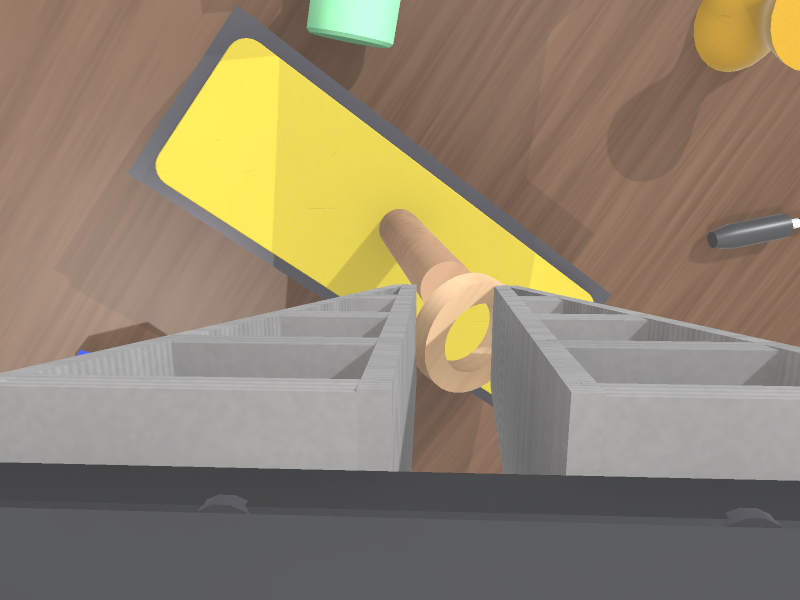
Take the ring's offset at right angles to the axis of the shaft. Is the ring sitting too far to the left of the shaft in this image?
Yes

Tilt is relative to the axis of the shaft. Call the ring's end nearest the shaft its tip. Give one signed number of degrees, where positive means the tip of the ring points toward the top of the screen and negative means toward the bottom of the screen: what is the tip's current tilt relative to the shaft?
5

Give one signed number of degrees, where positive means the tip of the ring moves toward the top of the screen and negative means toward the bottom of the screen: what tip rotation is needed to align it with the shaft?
-5

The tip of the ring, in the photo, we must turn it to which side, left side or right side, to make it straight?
right

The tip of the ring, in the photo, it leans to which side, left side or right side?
left
